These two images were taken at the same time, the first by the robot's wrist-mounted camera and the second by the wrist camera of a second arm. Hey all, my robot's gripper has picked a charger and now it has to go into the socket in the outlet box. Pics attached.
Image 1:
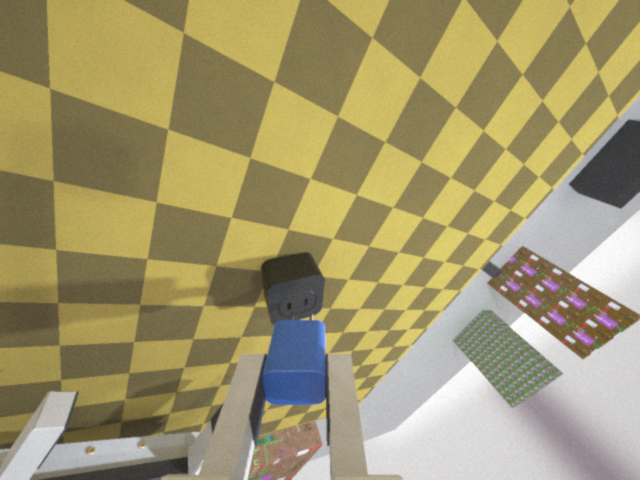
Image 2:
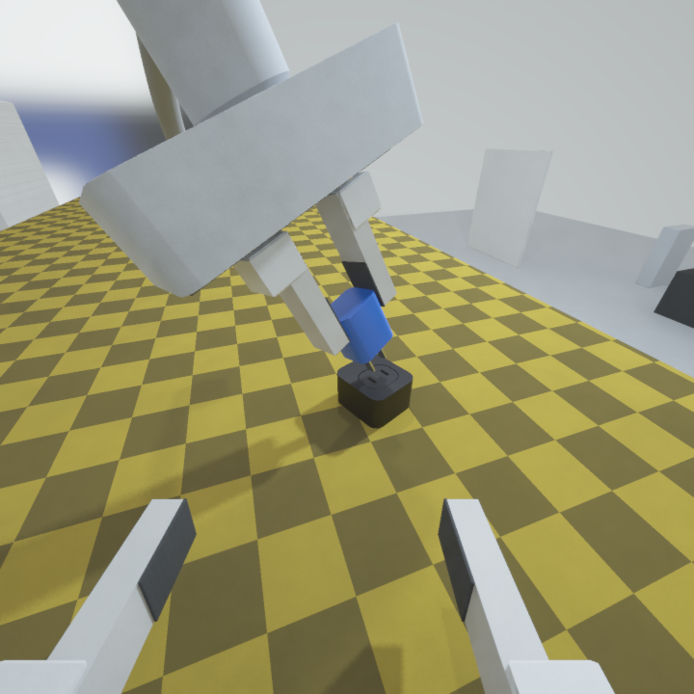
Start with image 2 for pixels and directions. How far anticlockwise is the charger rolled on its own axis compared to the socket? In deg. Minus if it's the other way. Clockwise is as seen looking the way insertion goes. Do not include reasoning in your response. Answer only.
1

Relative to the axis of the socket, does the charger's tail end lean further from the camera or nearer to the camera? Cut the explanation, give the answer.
Nearer

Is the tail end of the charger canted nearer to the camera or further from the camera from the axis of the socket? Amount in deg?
9° nearer

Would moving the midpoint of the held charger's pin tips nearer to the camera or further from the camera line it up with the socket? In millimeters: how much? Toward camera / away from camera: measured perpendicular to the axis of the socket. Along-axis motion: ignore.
0.5 mm nearer
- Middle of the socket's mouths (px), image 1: (297, 304)
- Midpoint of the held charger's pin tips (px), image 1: (301, 314)
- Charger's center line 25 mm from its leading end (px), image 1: (299, 344)
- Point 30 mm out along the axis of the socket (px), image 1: (311, 340)
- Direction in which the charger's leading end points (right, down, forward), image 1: [0.00, -0.41, 0.91]
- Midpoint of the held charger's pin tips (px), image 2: (377, 363)
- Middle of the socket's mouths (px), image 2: (378, 376)
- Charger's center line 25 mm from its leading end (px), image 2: (363, 337)
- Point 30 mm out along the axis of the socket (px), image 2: (380, 339)
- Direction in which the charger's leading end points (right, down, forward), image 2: [0.41, 0.71, 0.57]
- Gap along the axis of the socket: 10.3 mm
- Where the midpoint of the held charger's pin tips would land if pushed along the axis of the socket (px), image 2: (377, 375)
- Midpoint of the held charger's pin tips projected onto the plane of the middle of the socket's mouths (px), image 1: (297, 303)

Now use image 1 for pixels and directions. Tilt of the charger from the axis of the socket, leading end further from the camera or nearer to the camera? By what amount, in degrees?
17° further

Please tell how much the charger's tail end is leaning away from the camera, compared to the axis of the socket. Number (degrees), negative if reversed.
-17
